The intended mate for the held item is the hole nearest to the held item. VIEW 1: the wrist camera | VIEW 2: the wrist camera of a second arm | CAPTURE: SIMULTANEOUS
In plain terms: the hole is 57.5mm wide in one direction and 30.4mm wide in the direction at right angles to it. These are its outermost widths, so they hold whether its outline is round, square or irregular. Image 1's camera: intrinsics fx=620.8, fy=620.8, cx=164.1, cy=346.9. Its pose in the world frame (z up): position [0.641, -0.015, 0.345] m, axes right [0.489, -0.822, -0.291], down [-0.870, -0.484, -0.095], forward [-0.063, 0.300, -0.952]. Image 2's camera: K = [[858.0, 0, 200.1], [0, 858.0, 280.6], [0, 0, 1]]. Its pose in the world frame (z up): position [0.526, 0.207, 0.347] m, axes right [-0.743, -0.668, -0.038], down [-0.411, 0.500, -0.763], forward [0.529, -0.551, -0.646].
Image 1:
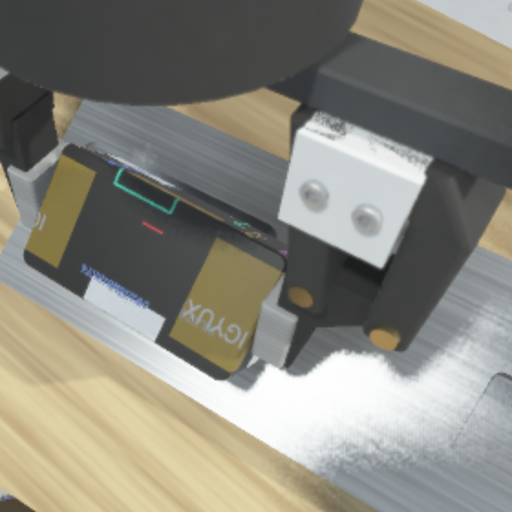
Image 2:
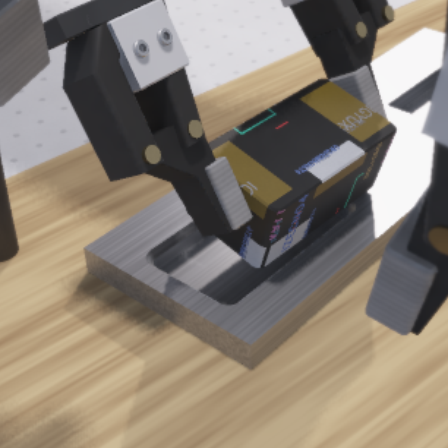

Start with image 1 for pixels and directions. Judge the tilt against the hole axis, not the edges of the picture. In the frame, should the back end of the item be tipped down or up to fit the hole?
up
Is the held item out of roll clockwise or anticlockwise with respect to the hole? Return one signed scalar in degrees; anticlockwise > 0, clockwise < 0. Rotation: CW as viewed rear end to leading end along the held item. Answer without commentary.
-1
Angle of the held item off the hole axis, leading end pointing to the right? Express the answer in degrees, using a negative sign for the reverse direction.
+7
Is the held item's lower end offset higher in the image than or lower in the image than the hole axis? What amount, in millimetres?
7.1 mm lower
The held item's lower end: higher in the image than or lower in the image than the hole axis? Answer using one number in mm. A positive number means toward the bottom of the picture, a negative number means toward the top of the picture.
+7.1
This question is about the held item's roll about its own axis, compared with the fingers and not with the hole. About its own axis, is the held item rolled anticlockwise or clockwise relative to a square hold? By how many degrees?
1° clockwise
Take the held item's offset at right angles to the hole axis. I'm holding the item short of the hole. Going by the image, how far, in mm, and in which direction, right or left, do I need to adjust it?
10.7 mm, left
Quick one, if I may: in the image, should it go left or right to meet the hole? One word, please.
left
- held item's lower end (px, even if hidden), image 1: (182, 259)
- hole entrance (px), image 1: (148, 239)
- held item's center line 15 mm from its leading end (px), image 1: (158, 259)
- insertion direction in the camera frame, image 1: [0.29, 0.09, 0.95]
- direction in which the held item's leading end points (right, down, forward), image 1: [0.40, -0.13, 0.91]
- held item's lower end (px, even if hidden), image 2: (283, 197)
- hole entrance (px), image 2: (254, 230)
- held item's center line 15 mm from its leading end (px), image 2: (295, 160)
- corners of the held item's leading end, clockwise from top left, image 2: (184, 211), (304, 135), (373, 185), (258, 270)
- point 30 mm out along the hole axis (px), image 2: (254, 142)
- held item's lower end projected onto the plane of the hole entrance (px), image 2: (282, 211)
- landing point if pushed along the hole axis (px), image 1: (188, 263)
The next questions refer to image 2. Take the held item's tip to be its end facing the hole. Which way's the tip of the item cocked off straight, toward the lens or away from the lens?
Away
